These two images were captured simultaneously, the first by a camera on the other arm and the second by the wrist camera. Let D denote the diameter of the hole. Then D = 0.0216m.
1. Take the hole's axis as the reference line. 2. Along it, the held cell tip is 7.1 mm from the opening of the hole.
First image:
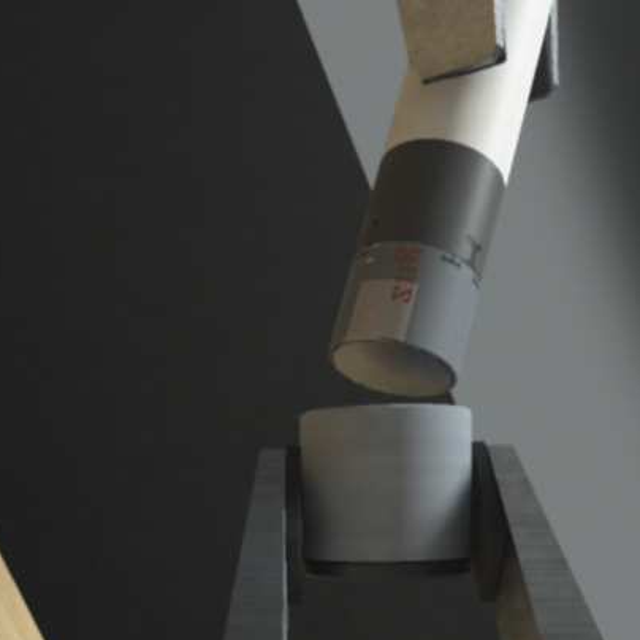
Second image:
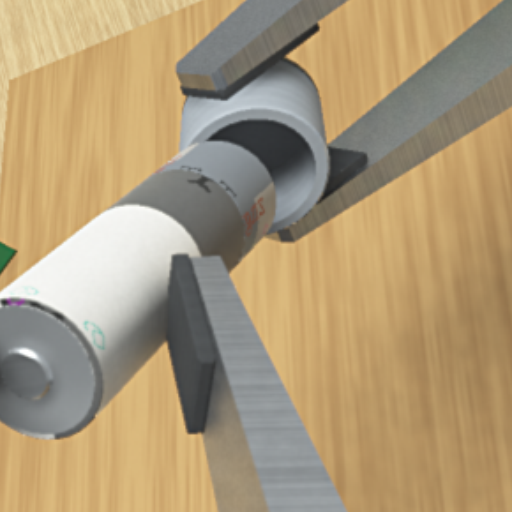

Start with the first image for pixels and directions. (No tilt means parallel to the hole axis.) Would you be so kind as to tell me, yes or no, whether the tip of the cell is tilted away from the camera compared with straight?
No

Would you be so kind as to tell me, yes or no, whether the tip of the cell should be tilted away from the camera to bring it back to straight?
Yes

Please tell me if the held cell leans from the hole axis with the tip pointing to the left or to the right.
left

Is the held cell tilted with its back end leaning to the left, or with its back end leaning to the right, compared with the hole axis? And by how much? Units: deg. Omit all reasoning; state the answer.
right, 14°

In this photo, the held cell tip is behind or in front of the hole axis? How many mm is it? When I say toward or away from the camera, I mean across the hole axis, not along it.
behind, 5.8 mm

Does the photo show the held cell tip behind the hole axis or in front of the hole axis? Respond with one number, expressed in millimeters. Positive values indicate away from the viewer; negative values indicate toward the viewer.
5.8
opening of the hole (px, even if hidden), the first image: x=384, y=412
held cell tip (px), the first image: x=391, y=370
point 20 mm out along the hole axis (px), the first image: x=383, y=279
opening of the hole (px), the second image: x=251, y=175
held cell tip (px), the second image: x=217, y=198
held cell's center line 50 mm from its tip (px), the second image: x=94, y=311
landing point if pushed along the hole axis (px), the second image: x=217, y=179
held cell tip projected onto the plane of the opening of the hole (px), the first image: x=391, y=415

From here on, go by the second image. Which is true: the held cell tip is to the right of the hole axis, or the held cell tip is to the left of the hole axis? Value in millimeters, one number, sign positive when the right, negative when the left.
-5.9

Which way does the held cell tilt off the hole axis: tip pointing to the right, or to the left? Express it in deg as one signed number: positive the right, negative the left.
19

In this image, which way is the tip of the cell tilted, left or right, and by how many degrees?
Right, 19 degrees
